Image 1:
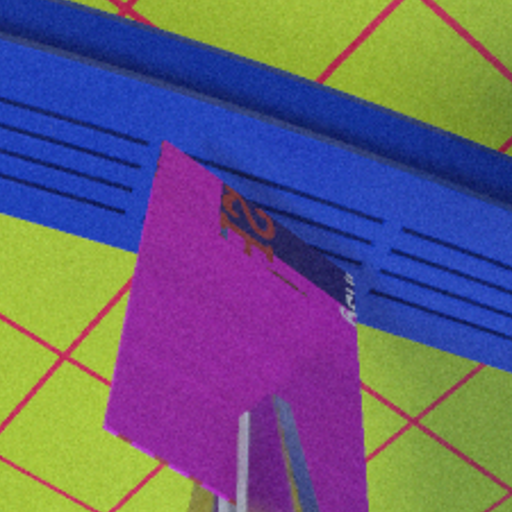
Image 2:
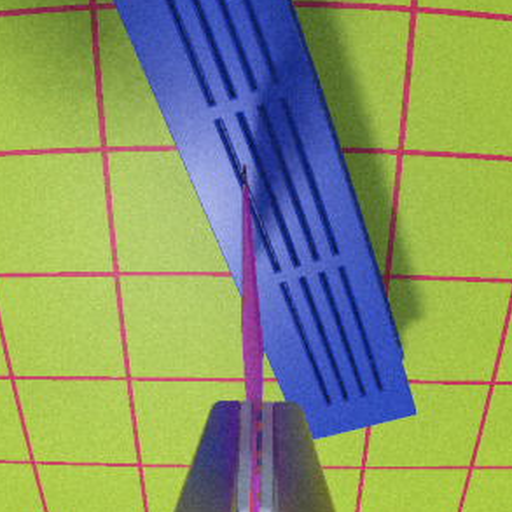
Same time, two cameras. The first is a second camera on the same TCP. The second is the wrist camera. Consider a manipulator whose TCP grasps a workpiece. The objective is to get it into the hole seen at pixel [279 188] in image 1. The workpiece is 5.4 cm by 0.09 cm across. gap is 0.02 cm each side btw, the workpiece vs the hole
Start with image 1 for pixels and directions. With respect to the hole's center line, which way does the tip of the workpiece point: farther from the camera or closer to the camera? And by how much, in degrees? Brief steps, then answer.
Tip at [261, 211]
50 mm back along its center line: [254, 360]
If it were straight, that would be at [261, 347]
The difference has a component of 13.0 px farther from the camera
At about 4.47 px/mm, that's 13.0 / 4.47 = 2.9 mm
Its rear end leans asin(2.9 / 50) = 3° that way, so its tip points closer to the camera
=> Closer, 3°
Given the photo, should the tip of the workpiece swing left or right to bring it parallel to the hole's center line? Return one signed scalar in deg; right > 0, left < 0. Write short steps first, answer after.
Tip at [261, 211]
50 mm back along its center line: [254, 360]
If it were straight, that would be at [261, 347]
The difference has a component of 7.7 px left
At about 5.61 px/mm, that's 7.7 / 5.61 = 1.4 mm
Its rear end leans asin(1.4 / 50) = 2° that way, so its tip points right
=> -2
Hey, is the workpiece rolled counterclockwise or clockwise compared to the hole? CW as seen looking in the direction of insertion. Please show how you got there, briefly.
Across its tip, its midline runs from [168, 144] to [347, 275]
Matched to the hole, that would run from [149, 175] to [369, 247]
So it's rolled about 20° clockwise
=> Clockwise
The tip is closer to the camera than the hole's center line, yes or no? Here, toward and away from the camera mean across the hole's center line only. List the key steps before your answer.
Image 1: tip at [261, 211], hole at [279, 188]
Image 2: tip at [243, 251], hole at [249, 199]
Let g be the gap along the axis, d the offset away from image 1's camera, and s the offset to the right in image 1
s ≈ -4.1 mm
In image 1 it looks 5.0 mm out along the axis: 0.46 g + 0.89 d + 0.02 s = 5.0
In image 2 it looks 15.1 mm out along the axis: 0.44 g - 0.62 d - 0.65 s = 15.1
Solving: g = 21.0 mm, d = -5.1 mm
=> Yes
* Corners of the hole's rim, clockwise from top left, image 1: [175, 151], [380, 220], [378, 224], [173, 156]
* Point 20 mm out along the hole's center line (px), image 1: [280, 229]
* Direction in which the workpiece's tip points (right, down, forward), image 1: [0.03, -0.68, 0.73]
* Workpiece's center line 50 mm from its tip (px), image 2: [250, 354]
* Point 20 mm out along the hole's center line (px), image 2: [248, 229]
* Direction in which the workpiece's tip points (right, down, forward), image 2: [-0.06, -0.62, 0.78]
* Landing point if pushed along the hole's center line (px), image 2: [245, 218]
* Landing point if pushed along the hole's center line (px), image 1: [261, 168]
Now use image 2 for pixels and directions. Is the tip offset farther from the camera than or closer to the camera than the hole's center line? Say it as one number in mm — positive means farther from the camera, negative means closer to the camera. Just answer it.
6.6
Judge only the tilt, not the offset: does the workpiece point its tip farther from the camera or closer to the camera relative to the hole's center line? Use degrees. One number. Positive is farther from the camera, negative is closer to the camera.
1
